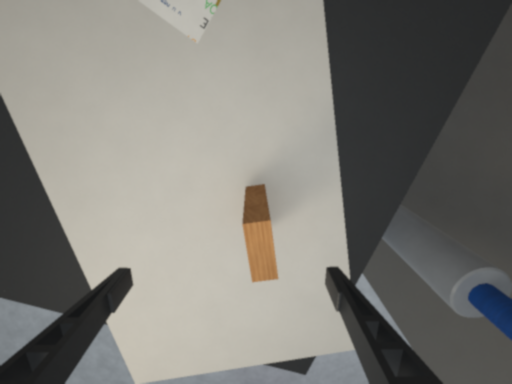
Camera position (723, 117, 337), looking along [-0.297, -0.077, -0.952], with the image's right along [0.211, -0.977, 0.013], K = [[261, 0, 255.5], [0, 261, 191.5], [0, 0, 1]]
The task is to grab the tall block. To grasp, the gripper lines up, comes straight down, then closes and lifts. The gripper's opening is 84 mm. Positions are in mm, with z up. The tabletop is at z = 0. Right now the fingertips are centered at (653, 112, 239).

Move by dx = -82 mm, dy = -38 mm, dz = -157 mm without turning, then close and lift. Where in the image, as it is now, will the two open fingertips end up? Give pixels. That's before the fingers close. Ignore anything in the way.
(223, 257) and (299, 257)

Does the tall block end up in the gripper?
Yes.

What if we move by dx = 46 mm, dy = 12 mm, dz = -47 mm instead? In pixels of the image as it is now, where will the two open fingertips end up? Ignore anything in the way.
(152, 150) and (305, 150)

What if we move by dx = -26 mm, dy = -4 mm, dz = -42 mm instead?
(165, 271) and (301, 270)

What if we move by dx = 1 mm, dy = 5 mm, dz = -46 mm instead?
(157, 226) and (297, 226)

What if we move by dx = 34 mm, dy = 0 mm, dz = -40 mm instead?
(169, 178) and (323, 179)
